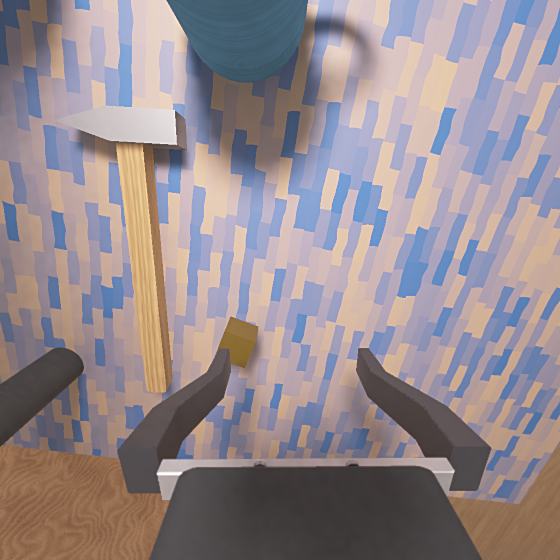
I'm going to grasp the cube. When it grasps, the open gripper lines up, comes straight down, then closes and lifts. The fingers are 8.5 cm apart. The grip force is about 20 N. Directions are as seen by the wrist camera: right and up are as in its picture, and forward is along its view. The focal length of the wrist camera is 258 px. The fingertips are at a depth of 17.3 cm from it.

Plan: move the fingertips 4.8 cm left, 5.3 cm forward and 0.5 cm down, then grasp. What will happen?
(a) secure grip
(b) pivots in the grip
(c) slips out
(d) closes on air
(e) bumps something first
a

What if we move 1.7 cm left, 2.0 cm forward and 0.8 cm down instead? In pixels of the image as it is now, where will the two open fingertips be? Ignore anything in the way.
(212, 362) and (326, 361)

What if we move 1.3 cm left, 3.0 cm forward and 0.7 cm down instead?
(221, 357) and (329, 357)

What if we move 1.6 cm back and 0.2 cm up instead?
(225, 365) and (365, 364)

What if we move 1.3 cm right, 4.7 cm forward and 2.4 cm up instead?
(256, 315) and (356, 314)
